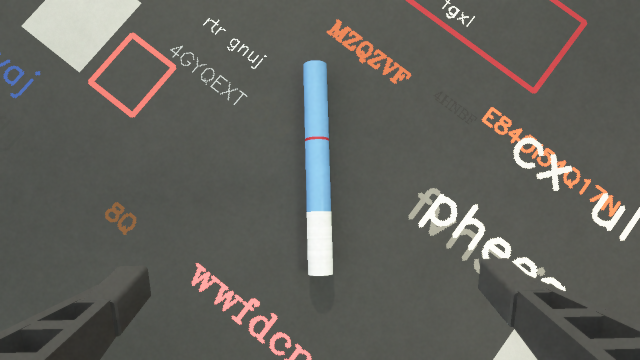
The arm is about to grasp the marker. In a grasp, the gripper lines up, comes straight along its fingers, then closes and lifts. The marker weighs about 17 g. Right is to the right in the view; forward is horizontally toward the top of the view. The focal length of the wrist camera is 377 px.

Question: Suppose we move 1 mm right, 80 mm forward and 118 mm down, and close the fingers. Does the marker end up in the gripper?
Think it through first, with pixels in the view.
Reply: Open fingertips: (236, 127) and (397, 125)
Their height above the table: 15 mm
Way in: clear.
The fingers overlap it by 2 mm from their tips.
They meet a corner or a slope.
That's too steep for friction to hold.
Answer: No.

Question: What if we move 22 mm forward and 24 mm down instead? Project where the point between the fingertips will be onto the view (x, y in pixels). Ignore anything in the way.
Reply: (315, 211)

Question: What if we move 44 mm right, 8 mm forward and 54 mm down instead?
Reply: (409, 243)

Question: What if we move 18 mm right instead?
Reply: (371, 277)

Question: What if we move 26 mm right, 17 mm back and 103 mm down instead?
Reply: (359, 280)

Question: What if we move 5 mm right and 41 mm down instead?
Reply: (327, 263)
